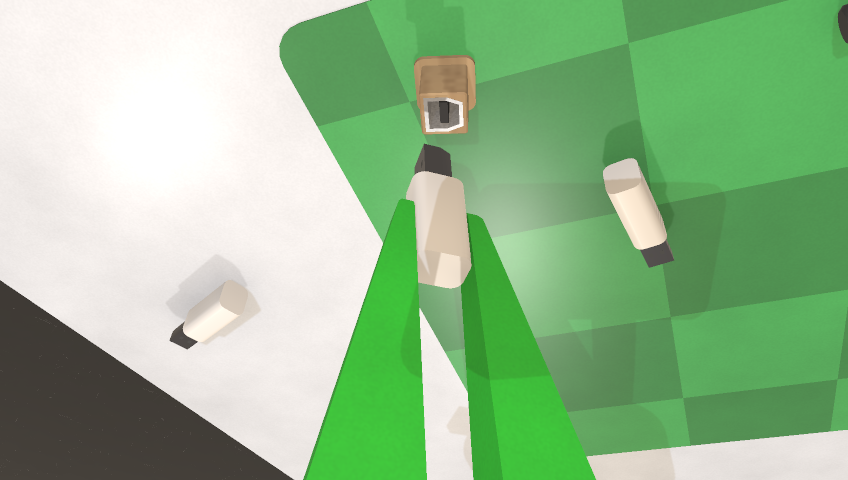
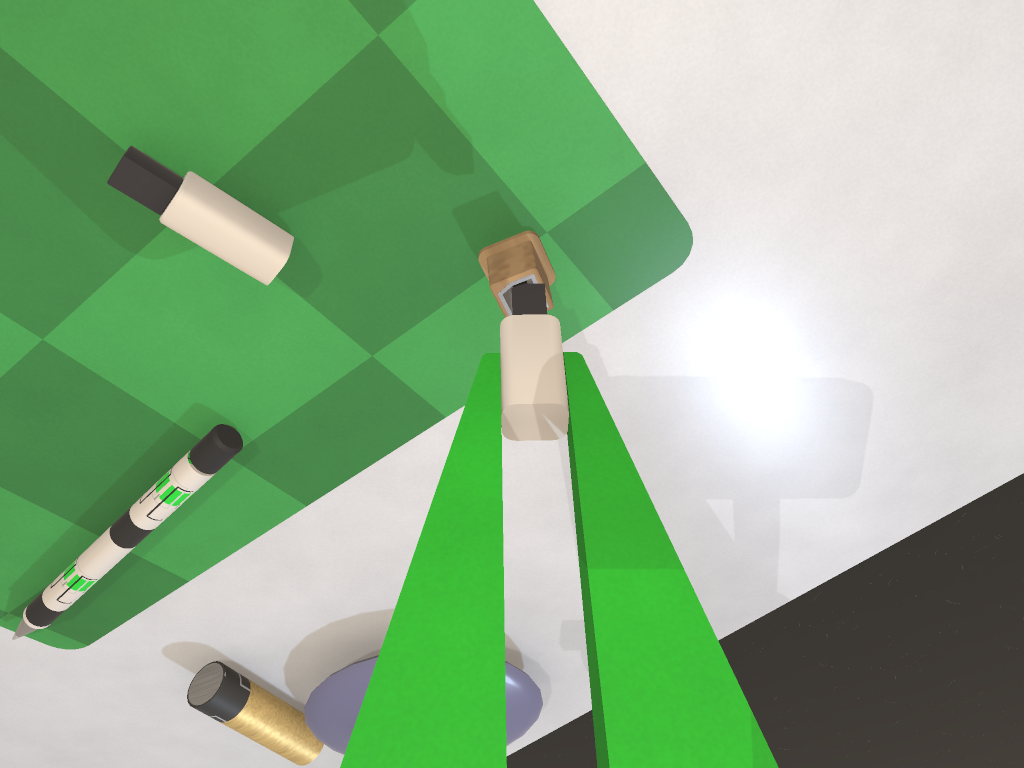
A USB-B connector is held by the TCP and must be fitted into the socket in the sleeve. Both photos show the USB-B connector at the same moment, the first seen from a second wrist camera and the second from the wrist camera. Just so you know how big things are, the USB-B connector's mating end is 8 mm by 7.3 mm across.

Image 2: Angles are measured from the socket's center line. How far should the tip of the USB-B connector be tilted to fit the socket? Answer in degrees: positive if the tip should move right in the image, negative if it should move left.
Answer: -4.1°

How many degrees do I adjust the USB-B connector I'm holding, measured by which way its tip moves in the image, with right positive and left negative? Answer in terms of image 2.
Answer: -4.1°

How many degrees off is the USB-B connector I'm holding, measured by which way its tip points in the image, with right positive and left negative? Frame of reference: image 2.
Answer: 4.1°

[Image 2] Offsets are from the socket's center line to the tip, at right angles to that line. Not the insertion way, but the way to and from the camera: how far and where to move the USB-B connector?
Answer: 7 mm farther from the camera

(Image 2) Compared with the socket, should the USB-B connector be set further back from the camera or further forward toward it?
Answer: Further back

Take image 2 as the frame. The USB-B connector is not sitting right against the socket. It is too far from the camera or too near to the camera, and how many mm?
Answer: Too near to the camera, by 7 mm.

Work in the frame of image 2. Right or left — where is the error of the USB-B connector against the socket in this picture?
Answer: Right

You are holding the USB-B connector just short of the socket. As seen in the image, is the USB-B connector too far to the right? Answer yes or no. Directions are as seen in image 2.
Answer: Yes

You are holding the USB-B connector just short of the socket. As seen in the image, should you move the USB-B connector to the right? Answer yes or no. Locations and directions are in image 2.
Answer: No

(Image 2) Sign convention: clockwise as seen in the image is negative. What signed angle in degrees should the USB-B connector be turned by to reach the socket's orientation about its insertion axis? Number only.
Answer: 21.9

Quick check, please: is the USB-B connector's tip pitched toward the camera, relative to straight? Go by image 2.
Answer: Yes

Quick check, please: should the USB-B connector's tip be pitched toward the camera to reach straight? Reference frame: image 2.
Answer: No
